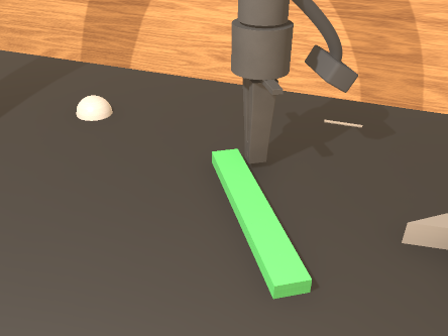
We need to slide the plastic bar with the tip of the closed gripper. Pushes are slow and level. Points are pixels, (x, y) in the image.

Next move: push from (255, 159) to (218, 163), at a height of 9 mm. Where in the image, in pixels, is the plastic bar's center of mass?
(251, 209)

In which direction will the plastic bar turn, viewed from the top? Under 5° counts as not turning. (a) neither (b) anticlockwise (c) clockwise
b
